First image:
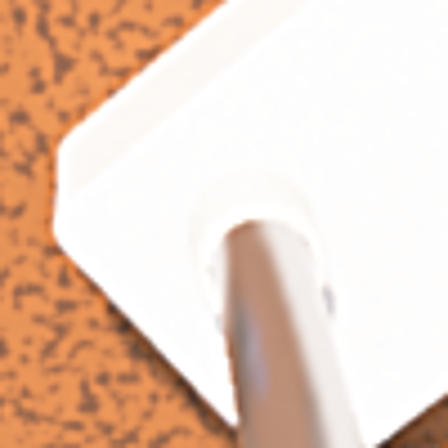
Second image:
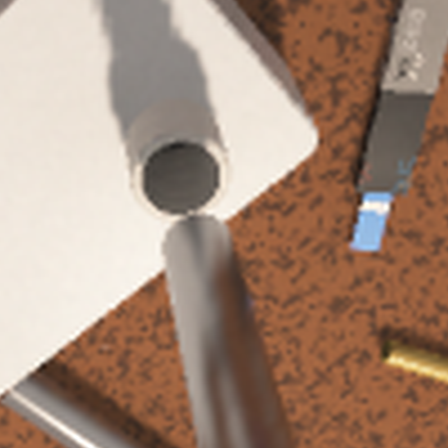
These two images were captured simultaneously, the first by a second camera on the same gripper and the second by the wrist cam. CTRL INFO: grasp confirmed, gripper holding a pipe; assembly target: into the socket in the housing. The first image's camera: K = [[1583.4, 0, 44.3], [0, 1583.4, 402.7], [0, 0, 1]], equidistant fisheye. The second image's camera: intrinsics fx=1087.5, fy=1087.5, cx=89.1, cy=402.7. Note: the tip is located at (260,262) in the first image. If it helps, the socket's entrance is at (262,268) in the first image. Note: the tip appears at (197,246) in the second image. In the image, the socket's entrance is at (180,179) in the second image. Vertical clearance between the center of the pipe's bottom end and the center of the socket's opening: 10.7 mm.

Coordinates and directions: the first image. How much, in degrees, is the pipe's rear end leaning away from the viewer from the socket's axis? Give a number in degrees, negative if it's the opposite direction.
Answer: +2
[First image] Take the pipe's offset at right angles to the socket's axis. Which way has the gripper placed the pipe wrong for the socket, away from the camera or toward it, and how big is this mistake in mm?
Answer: Toward the camera, 5 mm.
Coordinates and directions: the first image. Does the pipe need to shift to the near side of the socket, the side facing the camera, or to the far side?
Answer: far
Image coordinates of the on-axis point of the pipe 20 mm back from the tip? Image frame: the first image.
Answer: (282,356)
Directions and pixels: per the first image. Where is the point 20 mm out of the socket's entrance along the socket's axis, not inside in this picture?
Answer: (284,348)
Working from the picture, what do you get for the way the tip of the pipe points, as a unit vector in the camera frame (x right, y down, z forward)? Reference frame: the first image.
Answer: [0.03, -0.48, 0.87]
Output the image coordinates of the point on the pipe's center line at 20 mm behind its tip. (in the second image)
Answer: (215,320)
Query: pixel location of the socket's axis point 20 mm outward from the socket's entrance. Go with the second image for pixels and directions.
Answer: (194,247)
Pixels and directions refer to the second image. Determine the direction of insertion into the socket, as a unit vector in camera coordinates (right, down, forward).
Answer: [-0.02, -0.60, 0.80]
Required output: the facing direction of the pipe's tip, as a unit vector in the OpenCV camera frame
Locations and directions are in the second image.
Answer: [-0.03, -0.57, 0.82]
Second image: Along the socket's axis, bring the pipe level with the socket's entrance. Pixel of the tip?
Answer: (189,210)
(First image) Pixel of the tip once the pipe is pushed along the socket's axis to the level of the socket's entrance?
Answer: (249,224)
